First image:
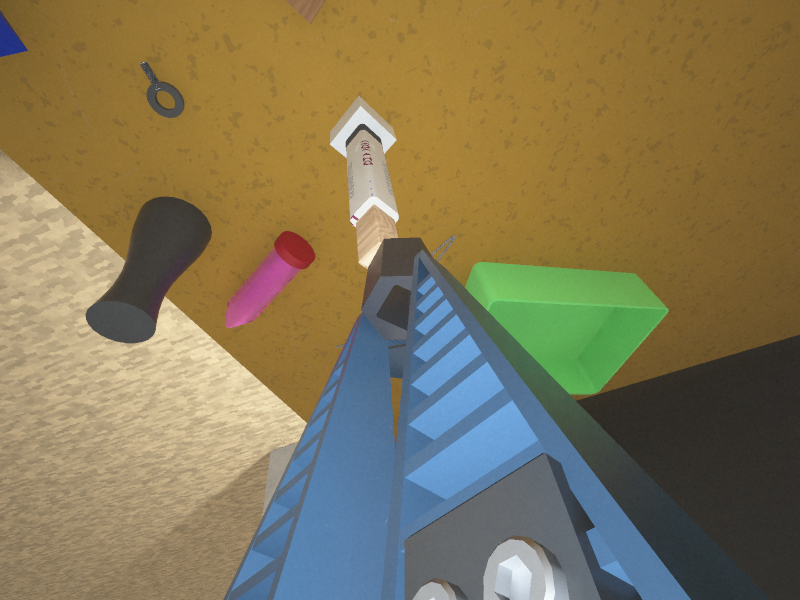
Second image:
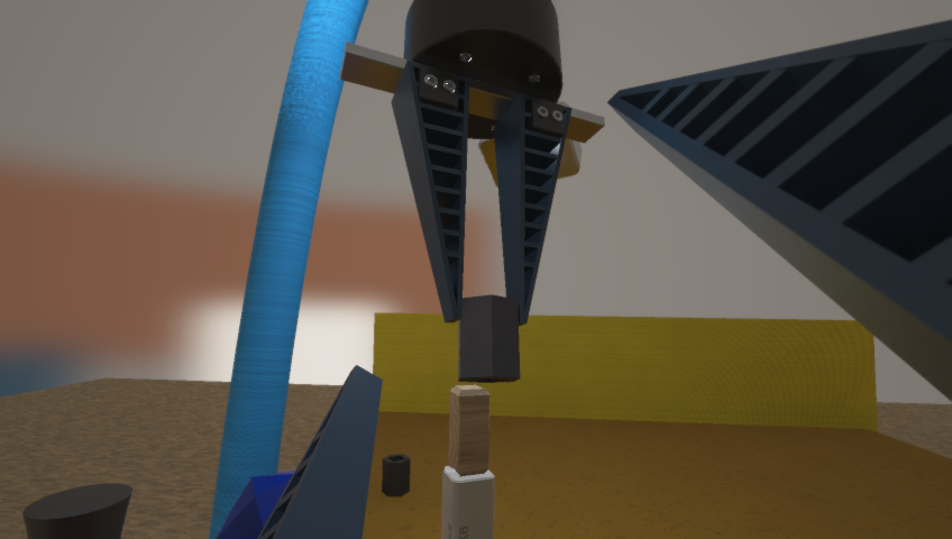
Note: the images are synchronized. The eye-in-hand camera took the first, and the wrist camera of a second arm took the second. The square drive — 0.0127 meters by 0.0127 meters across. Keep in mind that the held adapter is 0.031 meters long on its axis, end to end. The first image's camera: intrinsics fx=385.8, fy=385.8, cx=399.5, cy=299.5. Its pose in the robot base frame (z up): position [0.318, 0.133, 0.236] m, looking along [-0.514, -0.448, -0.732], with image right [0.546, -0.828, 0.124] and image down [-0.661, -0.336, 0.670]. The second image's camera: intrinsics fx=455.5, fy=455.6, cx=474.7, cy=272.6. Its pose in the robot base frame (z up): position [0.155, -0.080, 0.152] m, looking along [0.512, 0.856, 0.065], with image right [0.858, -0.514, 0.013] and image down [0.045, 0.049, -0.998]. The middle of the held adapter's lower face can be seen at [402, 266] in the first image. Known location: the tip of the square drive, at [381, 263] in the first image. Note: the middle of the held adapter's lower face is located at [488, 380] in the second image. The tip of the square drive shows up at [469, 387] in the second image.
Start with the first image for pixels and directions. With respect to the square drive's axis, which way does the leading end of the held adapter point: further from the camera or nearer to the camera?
further
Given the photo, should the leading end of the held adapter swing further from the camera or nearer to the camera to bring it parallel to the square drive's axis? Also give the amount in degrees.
nearer, 13.3°
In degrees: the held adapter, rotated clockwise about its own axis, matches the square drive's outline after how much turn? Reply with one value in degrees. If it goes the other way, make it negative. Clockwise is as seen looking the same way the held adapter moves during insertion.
14.7
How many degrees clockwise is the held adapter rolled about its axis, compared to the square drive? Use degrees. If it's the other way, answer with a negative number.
-14.7
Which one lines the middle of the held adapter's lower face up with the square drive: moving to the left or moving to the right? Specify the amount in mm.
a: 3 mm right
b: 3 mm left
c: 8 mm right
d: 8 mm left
d
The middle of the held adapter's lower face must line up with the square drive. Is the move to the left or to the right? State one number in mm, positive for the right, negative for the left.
-8
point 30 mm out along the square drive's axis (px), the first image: [389, 319]
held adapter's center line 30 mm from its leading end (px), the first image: [403, 307]
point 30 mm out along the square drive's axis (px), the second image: [470, 311]
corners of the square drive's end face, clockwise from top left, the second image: [452, 385], [477, 384], [486, 388], [461, 390]
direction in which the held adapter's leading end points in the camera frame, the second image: [0.00, 0.95, -0.31]
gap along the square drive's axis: 3 mm
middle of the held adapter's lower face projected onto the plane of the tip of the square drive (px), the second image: [488, 388]
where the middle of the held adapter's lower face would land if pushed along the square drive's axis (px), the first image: [401, 261]
